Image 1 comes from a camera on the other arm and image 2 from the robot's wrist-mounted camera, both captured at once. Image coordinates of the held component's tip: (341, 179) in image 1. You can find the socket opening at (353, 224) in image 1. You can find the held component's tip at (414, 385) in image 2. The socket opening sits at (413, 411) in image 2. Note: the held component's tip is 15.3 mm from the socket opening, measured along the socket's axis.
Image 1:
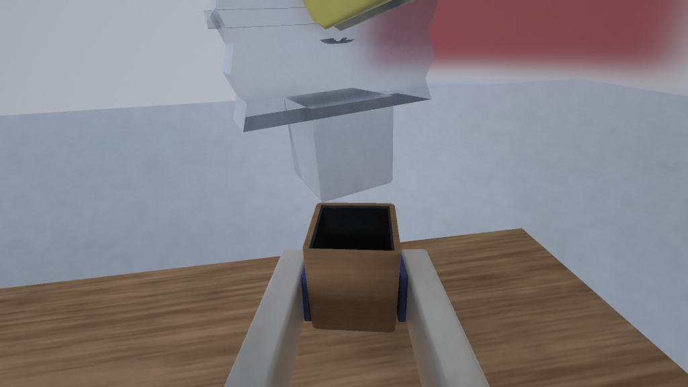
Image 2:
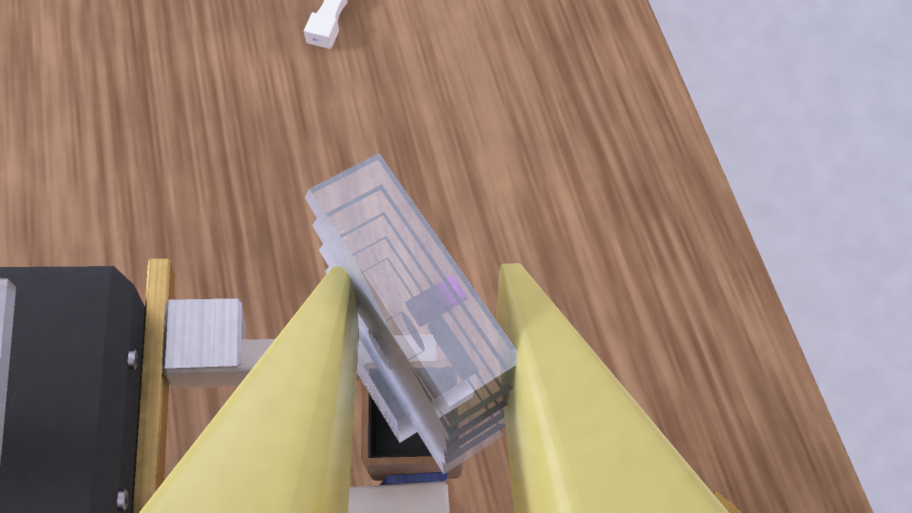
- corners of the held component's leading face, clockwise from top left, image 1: (297, 175), (355, 161), (389, 183), (322, 202)
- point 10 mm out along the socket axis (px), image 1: (352, 196)
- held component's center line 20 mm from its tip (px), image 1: (335, 107)
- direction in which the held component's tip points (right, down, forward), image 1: [0.07, 0.89, 0.44]
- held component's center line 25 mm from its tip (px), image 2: (413, 353)
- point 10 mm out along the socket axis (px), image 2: (412, 402)
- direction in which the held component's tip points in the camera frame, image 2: [-0.04, 0.42, 0.90]
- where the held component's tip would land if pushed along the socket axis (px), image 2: (415, 399)
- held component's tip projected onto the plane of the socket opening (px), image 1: (343, 223)

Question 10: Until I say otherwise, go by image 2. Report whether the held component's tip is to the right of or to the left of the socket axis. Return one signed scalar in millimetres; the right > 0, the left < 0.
0.5

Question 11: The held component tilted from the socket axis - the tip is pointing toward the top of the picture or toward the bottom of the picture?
down

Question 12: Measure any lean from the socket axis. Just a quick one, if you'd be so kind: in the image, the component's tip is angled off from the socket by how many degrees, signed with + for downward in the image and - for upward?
+2°

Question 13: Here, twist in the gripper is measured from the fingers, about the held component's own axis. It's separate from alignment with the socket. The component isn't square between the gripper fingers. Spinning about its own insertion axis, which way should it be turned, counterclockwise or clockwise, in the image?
clockwise

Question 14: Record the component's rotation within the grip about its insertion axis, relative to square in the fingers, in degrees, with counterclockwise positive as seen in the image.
+31°

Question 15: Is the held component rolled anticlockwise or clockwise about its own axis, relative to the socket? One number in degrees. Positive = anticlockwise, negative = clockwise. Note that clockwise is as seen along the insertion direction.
31

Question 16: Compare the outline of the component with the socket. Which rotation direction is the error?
Counterclockwise

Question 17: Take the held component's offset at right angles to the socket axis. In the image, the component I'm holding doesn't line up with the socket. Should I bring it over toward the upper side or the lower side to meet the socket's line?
lower

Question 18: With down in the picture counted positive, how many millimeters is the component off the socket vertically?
-3.1 mm

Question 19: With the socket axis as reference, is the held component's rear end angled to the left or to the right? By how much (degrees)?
right, 1°
